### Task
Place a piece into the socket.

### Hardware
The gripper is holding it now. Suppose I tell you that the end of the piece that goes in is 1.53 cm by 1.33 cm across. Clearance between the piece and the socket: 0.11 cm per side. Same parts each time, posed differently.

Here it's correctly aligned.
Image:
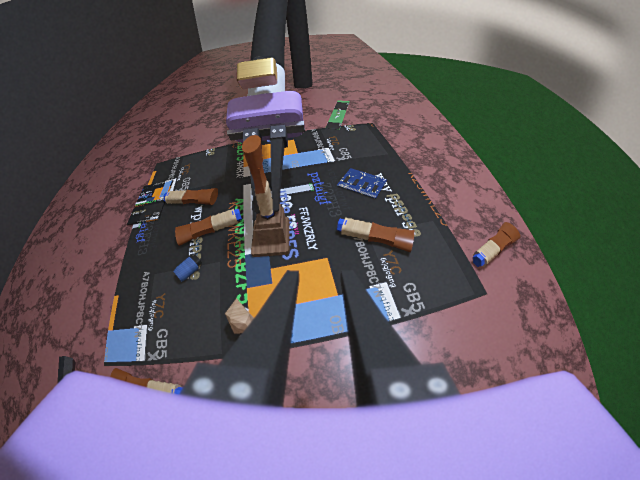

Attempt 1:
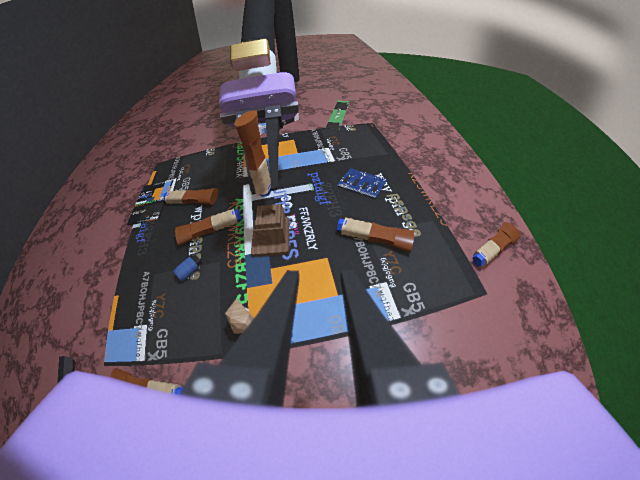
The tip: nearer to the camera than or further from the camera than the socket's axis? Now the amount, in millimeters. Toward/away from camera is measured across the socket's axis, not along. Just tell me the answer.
further, 8.8 mm
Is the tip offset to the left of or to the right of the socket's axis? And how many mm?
right, 2.0 mm
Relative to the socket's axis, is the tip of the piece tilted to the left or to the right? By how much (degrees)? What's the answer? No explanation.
right, 1.3°
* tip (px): x=264, y=192
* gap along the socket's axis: 22.6 mm

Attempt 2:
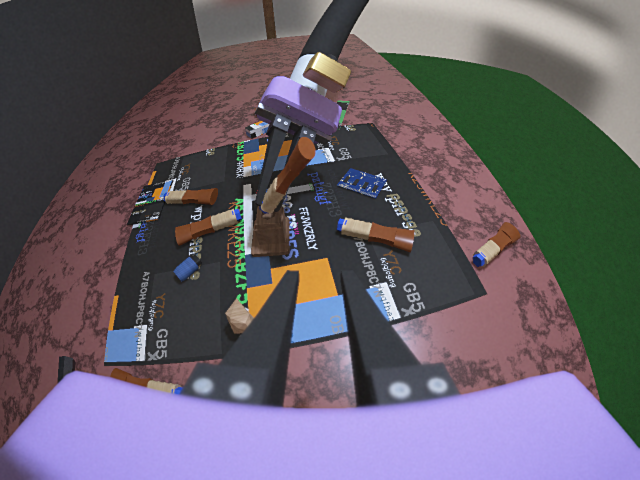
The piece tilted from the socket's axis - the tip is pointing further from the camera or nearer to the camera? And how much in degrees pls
further, 14.3°
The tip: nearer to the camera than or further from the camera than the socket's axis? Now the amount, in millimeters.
nearer, 5.9 mm
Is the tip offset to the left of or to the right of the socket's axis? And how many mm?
left, 1.3 mm
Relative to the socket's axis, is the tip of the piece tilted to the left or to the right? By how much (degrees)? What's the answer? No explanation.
left, 31.4°
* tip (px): x=265, y=208
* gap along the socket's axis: 14.1 mm

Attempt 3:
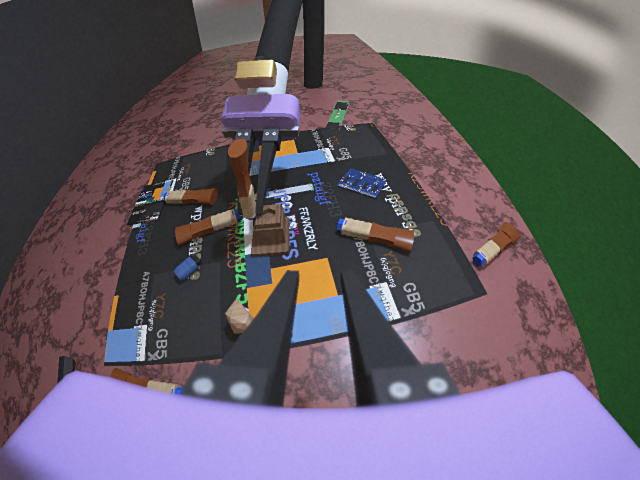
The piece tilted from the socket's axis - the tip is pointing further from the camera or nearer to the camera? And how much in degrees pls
further, 2.6°
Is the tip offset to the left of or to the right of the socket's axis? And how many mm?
left, 18.5 mm
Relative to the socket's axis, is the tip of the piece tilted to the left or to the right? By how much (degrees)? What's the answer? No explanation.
left, 4.0°
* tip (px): x=250, y=215
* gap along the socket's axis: 0.7 mm
